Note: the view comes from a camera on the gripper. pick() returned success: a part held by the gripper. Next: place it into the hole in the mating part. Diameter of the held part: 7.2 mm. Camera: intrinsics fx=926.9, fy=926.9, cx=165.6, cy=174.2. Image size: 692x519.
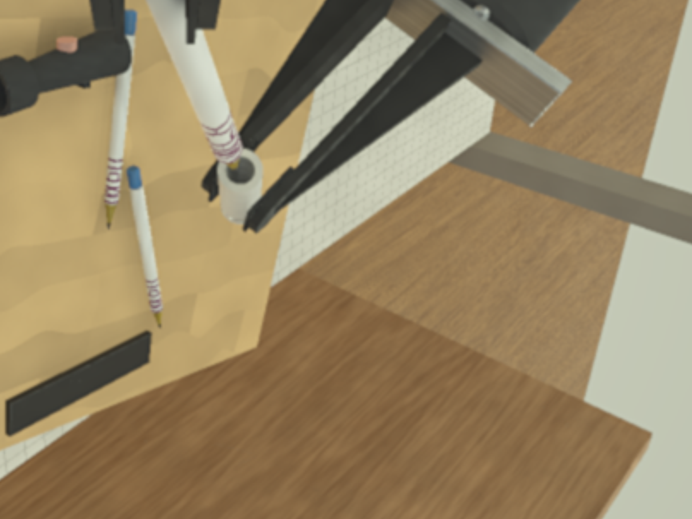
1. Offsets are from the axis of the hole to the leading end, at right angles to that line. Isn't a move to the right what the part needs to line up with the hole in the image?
Yes
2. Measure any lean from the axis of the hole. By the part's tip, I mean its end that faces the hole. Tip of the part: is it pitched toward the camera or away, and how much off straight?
Toward, 3°
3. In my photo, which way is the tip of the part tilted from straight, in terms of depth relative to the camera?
Toward the camera
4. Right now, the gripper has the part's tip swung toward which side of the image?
Right
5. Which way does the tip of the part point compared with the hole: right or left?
Right
